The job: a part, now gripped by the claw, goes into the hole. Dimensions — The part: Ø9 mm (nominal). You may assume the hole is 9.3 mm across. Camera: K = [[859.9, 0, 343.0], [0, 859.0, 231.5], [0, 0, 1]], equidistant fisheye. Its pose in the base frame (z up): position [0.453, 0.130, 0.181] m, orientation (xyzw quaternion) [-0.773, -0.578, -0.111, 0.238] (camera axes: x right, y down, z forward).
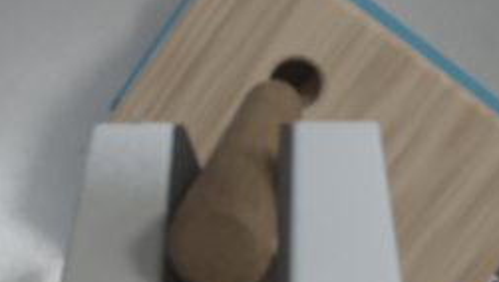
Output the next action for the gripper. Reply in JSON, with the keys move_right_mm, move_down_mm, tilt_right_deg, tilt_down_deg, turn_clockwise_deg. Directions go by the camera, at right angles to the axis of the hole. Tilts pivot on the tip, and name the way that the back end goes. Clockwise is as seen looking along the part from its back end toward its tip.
{"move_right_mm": 3.8, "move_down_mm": 0.2, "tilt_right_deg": 4, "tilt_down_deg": 0, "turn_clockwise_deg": 0}
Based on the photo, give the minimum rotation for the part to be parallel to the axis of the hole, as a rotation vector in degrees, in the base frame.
[-4, 0, 2]
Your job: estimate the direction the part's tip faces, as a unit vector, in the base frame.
[-0.42, 0.54, -0.73]
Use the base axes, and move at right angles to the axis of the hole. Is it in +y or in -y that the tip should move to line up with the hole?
+y
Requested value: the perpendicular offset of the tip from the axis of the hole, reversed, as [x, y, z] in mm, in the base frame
[1.2, 3.3, 1.4]
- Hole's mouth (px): (295, 85)
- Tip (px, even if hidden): (272, 108)
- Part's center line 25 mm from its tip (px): (255, 150)
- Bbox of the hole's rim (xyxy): [268, 58, 322, 111]
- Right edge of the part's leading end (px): (294, 108)
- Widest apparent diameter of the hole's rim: 54 px
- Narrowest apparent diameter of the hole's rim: 53 px
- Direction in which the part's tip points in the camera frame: [0.00, -0.34, 0.94]
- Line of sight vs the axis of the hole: 10.2 degrees
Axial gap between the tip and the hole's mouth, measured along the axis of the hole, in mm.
Unclear when looking along the axis: about 14 to 30 mm. A side view would settle it.
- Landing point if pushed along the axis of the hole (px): (273, 85)
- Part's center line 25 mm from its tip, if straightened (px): (270, 150)
